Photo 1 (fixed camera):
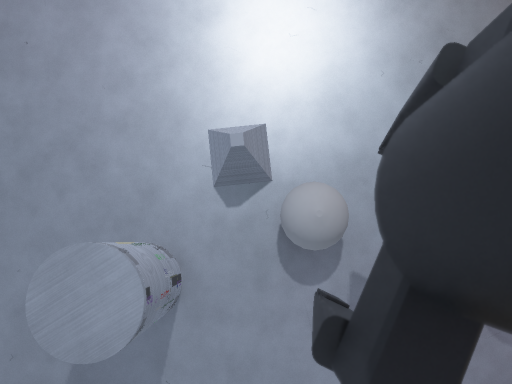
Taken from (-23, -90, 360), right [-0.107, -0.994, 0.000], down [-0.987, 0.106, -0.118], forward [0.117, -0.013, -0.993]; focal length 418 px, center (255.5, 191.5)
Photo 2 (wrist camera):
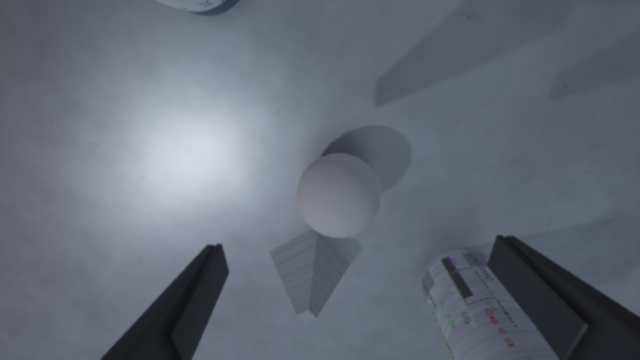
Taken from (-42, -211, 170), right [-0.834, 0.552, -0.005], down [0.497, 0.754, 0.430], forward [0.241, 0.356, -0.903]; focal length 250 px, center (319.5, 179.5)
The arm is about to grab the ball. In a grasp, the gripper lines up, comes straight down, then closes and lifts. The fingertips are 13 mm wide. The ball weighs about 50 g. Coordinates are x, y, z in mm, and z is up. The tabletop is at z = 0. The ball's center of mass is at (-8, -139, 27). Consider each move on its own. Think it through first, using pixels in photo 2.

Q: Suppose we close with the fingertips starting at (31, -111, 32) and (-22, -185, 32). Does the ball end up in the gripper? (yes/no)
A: Open fingertips: (313, 253) and (316, 126)
Their height above the table: 32 mm
Way in: clear.
The fingers overlap it by 21 mm from their tips.
Width at the pads: 49 mm
Once gripped, the pads press on it about 20° from head-on.
Weight: about 50 g
Center of mass: (338, 195), 15 mm horizontally from the middle of where it's gripped
The pads can hold that.
Answer: yes

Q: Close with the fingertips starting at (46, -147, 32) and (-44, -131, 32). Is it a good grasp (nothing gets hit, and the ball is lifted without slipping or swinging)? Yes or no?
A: Open fingertips: (263, 228) and (394, 180)
Their height above the table: 32 mm
Way in: clear.
The fingers overlap it by 22 mm from their tips.
Width at the pads: 52 mm
Once gripped, the pads press on it about 10° from head-on.
Weight: about 50 g
Center of mass: (338, 195), 1 mm horizontally from the middle of where it's gripped
The pads can hold that.
Answer: Yes
